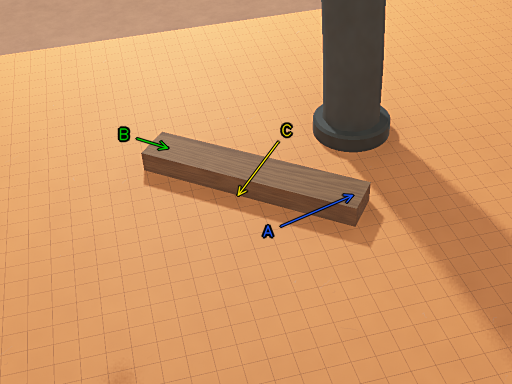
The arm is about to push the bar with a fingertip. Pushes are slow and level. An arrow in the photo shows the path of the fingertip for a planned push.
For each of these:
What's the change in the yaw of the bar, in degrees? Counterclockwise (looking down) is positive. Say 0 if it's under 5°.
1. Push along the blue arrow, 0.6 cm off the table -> 16
